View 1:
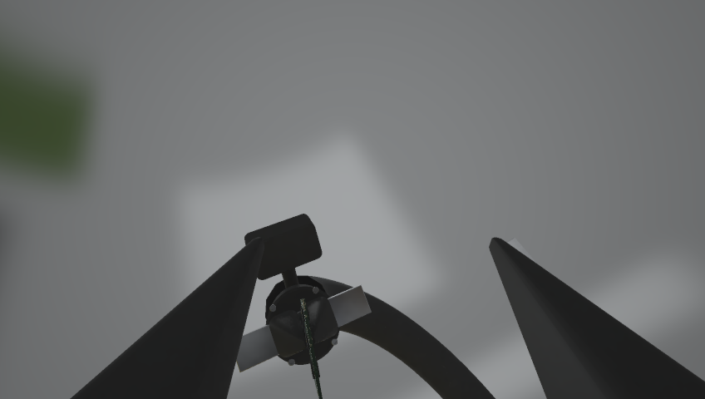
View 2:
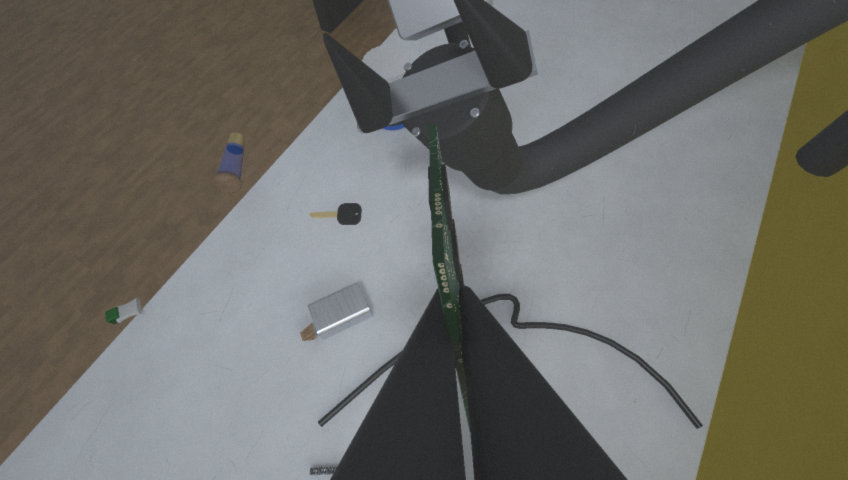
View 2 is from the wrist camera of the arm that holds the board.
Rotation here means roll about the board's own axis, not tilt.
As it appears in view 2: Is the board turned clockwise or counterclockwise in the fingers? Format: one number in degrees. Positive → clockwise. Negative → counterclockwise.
-10
